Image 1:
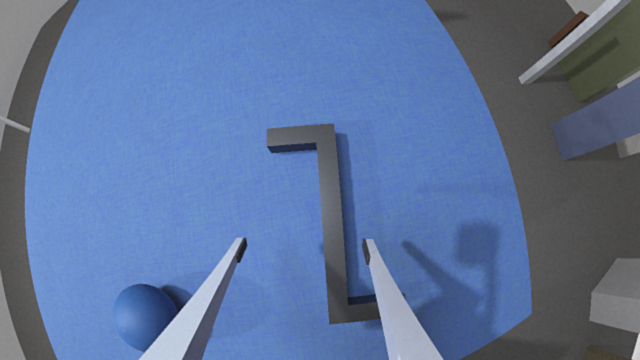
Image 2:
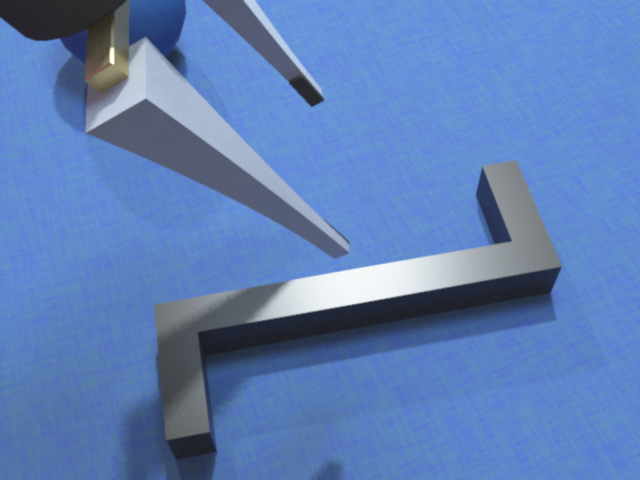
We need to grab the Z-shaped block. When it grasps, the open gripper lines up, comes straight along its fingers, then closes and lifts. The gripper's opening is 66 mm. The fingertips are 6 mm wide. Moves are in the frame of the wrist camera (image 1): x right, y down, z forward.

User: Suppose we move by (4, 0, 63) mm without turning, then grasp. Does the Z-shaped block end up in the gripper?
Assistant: Yes.
